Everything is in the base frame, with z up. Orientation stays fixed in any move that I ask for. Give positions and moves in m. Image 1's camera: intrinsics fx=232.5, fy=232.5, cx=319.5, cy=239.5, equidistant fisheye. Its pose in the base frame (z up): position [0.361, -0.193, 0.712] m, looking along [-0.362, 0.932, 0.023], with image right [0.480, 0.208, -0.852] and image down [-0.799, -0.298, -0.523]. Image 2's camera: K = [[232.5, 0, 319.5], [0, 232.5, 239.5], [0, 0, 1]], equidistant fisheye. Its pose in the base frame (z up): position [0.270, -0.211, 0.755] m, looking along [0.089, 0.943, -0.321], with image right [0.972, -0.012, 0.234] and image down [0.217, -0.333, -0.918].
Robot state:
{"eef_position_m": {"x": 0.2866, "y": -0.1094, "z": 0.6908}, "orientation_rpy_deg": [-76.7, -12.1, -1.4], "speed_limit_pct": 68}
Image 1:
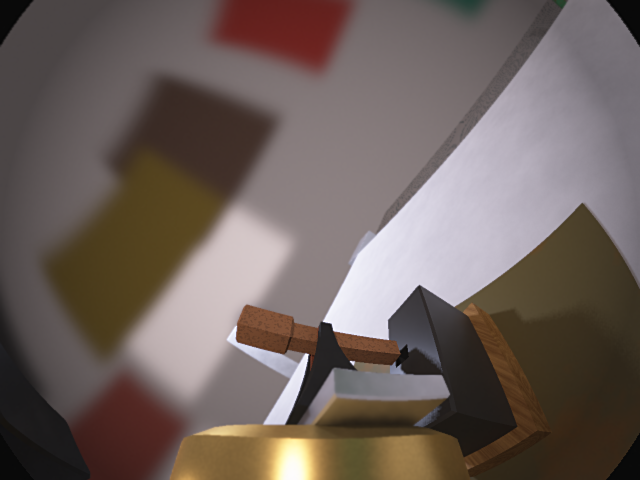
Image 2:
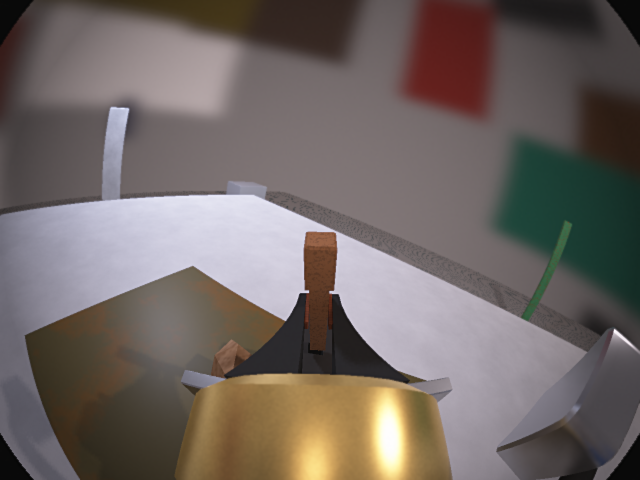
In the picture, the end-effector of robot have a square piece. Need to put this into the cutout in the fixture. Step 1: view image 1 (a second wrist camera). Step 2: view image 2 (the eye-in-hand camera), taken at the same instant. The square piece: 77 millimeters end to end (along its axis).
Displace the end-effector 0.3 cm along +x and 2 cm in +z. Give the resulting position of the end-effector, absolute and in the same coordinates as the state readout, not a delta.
{"x": 0.2896, "y": -0.1094, "z": 0.7108}
